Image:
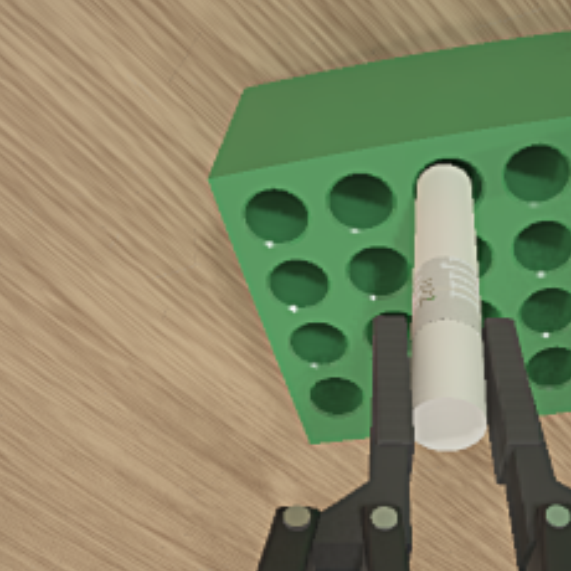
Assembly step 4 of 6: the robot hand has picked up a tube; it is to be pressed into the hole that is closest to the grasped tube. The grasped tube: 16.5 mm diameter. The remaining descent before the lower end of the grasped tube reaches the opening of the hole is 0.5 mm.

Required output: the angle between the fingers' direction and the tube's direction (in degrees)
5
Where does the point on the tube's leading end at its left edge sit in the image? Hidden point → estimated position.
[419, 189]
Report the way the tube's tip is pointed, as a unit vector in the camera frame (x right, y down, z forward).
[0.09, -0.64, 0.77]
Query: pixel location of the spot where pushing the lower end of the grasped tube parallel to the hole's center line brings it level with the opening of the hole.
[444, 186]
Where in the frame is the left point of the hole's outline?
[416, 193]
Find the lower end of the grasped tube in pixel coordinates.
[444, 186]
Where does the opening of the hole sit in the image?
[449, 189]
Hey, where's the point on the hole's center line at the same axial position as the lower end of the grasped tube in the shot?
[449, 190]
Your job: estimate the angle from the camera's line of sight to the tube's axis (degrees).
30
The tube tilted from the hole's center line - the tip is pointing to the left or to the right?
right
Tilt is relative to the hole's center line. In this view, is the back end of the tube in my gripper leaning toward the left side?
Yes
